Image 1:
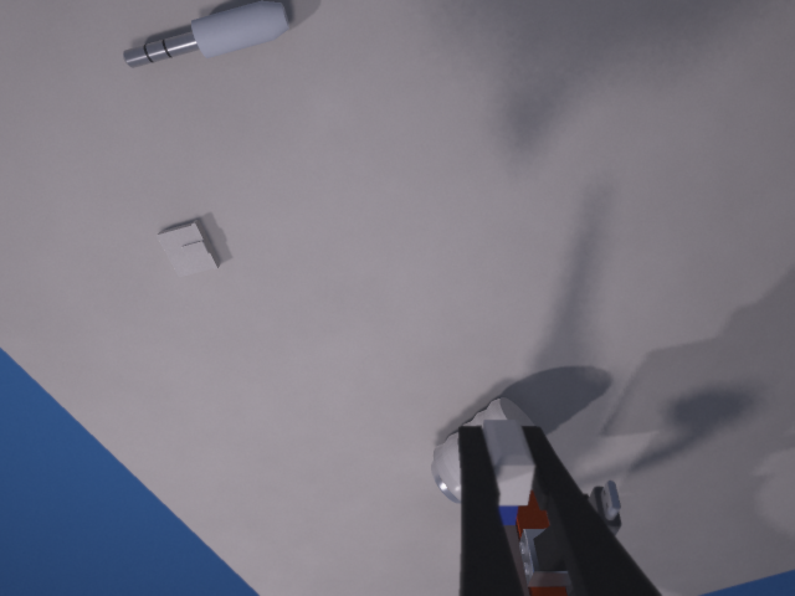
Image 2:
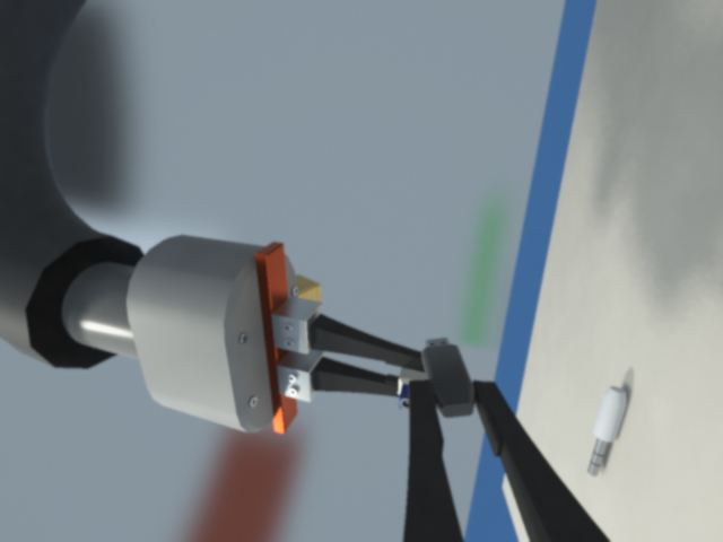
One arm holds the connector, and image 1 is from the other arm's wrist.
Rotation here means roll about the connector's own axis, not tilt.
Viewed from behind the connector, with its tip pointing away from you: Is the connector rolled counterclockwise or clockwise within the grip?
Counterclockwise

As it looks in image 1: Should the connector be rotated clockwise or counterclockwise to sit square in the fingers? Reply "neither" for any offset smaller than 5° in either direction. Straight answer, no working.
Counterclockwise
